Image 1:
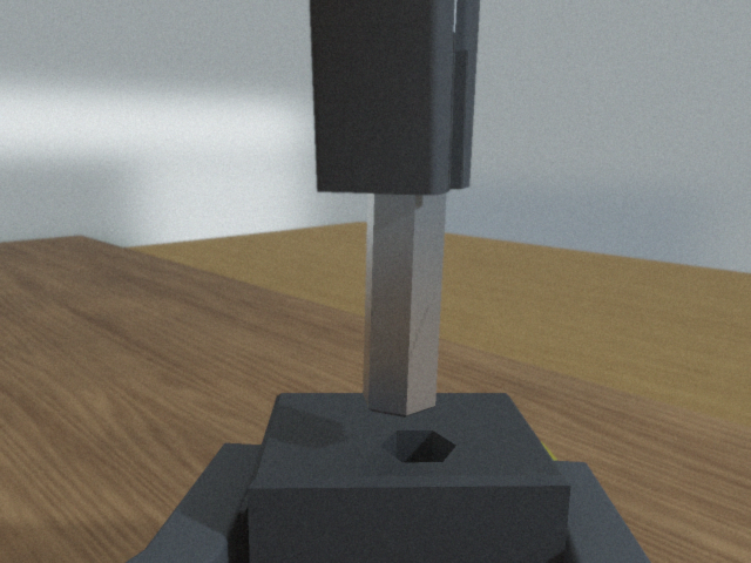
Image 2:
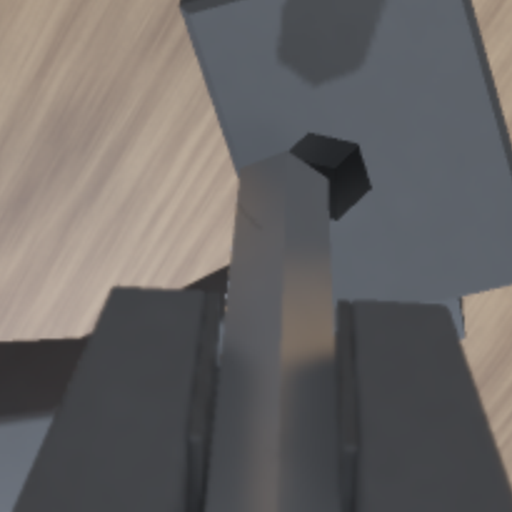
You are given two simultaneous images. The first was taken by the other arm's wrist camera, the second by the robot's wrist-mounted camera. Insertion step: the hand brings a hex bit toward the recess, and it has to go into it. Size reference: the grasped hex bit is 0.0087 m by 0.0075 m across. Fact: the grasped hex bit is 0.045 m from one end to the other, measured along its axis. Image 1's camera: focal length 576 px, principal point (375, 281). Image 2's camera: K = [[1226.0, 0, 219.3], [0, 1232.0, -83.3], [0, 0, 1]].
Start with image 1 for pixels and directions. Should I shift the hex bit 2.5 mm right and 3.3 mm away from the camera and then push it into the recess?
No. Turn the hex bit 23° counterclockwise, as seen from its rear end. Then make that move, and push it straight in.
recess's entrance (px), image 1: (418, 445)
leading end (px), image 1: (398, 403)
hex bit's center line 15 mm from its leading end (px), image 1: (403, 273)
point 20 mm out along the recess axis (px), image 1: (423, 283)
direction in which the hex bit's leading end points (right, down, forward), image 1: [-0.03, 0.98, 0.20]
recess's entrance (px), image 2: (322, 176)
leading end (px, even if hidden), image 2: (281, 193)
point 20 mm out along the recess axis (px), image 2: (326, 301)
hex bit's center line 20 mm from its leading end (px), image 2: (276, 334)
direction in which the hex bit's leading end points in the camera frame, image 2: [0.06, -0.28, 0.96]
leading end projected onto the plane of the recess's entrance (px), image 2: (282, 157)
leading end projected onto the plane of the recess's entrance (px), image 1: (396, 458)

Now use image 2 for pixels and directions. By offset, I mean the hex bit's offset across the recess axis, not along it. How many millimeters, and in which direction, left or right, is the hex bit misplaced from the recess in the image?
3.7 mm, left

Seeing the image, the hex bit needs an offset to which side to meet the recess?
The right

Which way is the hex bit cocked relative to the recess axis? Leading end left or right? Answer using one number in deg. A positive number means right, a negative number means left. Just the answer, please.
0
